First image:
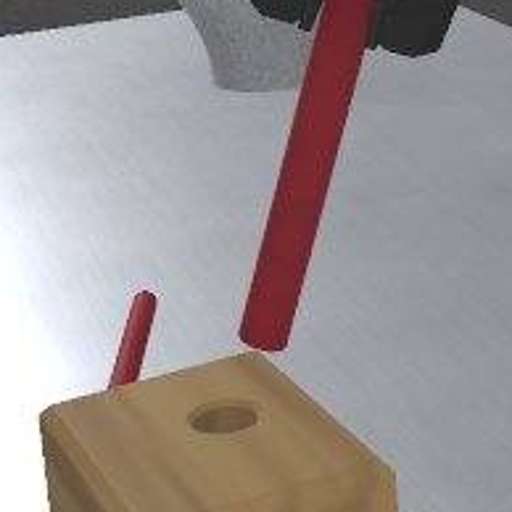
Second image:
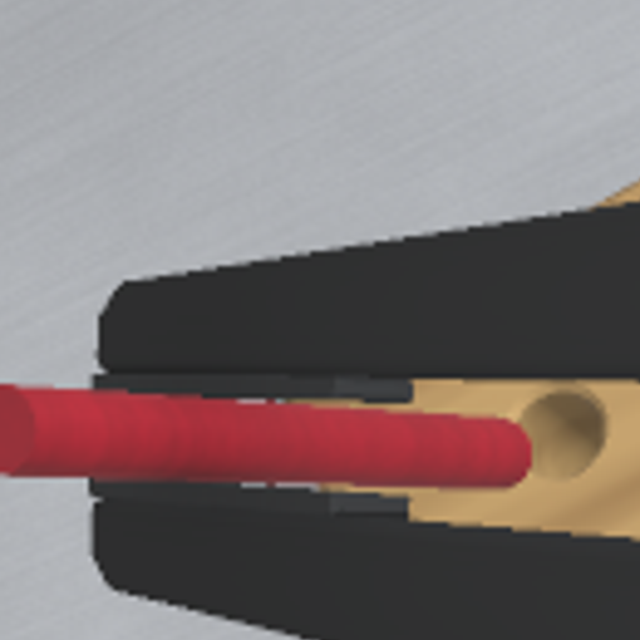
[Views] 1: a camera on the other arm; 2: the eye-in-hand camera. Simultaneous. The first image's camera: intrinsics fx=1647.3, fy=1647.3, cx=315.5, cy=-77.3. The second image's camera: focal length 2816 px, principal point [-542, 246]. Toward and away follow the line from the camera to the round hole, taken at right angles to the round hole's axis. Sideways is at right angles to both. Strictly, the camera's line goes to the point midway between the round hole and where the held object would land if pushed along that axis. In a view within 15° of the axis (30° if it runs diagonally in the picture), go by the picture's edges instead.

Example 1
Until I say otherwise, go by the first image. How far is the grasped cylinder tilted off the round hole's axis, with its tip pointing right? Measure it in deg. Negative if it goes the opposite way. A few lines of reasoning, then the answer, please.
Tip at [262, 339]
30 mm back along its center line: [344, 24]
If it were straight, that would be at [231, 12]
The difference has a component of 110.1 px right
At about 11.59 px/mm, that's 110.1 / 11.59 = 9.5 mm
Its back end leans asin(9.5 / 30) = 18° that way, so its tip points left
Answer: -18

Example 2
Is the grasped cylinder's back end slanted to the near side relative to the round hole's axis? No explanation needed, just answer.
Yes

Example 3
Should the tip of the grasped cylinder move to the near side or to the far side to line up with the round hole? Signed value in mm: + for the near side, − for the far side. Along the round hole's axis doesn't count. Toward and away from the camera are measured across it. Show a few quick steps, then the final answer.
The first image: tip at [262, 339], round hole at [224, 415]
The second image: tip at [497, 453], round hole at [554, 432]
Let g be the gap along the axis, d the offset away from the first image's camera, and s the offset to the right in the first image
s ≈ 4.0 mm
In the first image it looks 6.1 mm out along the axis: 0.9 g + 0.43 d - 0.01 s = 6.1
In the second image it looks 1.6 mm out along the axis: 0.52 g - 0.57 d - 0.63 s = 1.6
Solving: g = 7.2 mm, d = -0.7 mm
Answer: -0.7
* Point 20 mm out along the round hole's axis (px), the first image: [203, 204]
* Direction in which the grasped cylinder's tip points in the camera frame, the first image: [-0.24, 0.95, 0.20]
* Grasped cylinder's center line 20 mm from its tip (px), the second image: [331, 445]
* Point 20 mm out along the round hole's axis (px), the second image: [409, 313]
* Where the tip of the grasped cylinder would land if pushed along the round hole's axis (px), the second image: [546, 492]
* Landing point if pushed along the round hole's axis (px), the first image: [269, 413]
